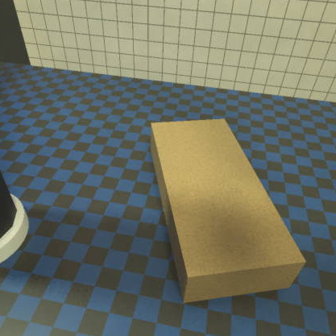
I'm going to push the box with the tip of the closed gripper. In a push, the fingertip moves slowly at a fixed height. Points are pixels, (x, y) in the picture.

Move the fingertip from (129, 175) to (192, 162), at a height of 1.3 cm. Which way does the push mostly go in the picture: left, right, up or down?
right

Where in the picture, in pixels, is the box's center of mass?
(208, 191)

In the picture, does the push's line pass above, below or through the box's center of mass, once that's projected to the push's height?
Above it

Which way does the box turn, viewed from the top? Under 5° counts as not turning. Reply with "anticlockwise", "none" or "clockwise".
clockwise
